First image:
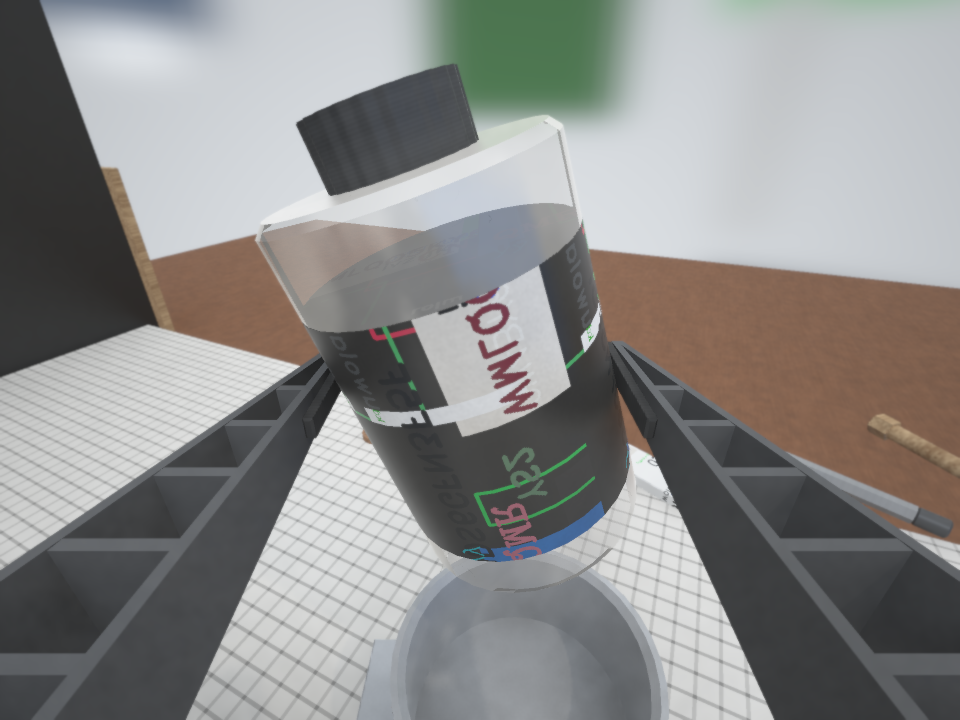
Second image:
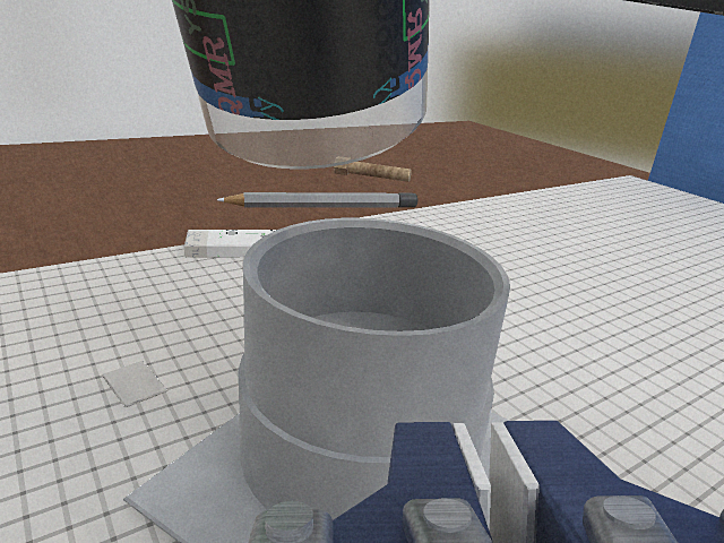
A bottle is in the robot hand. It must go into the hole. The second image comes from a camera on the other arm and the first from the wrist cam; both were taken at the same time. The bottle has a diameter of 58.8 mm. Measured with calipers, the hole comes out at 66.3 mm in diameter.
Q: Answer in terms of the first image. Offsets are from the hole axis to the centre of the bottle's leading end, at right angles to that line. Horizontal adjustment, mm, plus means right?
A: 2.8 mm

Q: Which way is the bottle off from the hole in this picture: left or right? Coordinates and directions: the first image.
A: left

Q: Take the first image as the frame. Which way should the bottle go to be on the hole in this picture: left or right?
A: right

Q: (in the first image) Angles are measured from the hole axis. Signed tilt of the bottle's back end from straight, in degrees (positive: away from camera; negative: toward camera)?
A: -5°

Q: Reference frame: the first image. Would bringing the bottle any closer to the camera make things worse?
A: No

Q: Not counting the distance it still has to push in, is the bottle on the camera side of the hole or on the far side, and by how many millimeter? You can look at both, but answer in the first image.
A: On the far side, 22.7 mm.

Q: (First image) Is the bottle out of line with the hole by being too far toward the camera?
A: No

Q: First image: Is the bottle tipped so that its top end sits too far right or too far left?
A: left

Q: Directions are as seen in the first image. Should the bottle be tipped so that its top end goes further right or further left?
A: right

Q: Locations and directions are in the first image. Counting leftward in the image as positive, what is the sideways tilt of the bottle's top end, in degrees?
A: 17°
